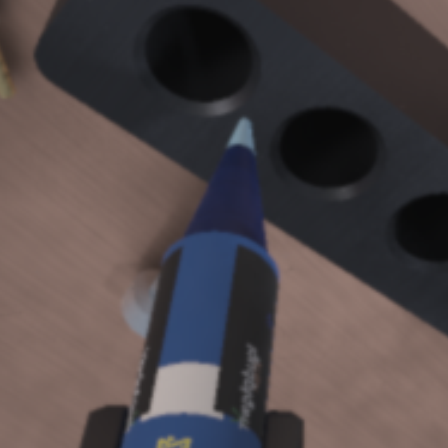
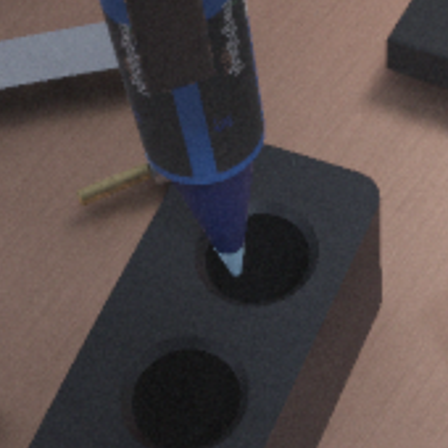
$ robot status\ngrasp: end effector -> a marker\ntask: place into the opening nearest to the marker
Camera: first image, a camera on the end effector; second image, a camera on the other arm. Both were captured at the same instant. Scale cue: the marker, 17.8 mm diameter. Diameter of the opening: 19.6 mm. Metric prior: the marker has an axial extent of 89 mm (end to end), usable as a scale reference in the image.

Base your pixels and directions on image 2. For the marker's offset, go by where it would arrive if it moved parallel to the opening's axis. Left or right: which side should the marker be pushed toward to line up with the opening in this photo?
right
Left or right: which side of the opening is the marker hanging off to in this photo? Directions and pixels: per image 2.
left
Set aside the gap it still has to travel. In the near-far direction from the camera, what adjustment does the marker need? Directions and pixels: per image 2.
Move it farther from the camera.
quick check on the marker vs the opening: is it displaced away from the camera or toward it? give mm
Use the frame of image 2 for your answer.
toward the camera, 9.7 mm
